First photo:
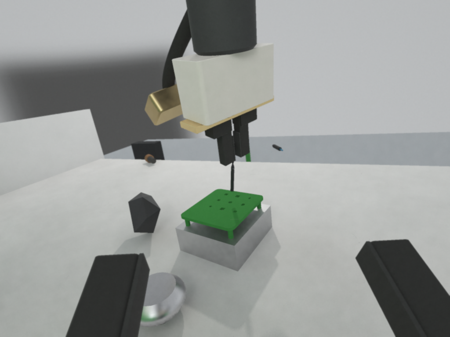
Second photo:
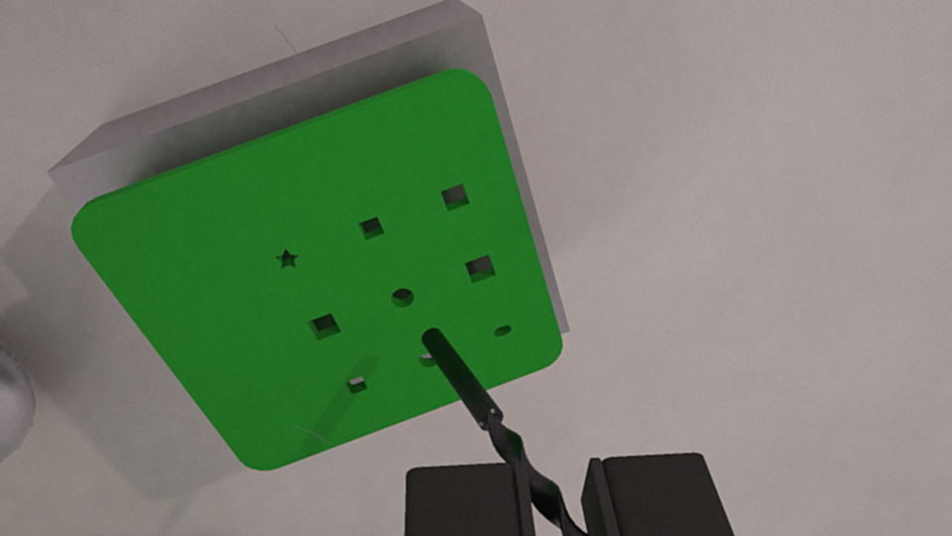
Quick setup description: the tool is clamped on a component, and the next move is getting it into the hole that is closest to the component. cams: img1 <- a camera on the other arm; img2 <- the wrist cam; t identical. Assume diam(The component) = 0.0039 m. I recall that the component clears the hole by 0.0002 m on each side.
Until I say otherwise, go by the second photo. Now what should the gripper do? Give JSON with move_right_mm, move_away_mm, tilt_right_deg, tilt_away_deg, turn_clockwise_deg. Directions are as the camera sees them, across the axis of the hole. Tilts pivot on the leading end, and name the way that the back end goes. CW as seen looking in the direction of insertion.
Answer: {"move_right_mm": -3.6, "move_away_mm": -1.2, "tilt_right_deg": -14, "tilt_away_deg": 2, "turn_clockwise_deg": 0}
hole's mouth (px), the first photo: (230, 202)
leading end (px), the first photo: (232, 191)
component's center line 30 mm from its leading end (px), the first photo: (232, 164)
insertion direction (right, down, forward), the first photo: [0.12, 0.94, 0.32]
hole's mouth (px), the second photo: (402, 297)
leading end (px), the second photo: (431, 336)
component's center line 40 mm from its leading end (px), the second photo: (549, 500)
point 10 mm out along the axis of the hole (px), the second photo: (408, 328)
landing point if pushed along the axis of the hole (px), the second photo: (422, 299)
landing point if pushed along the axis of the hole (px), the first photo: (233, 201)
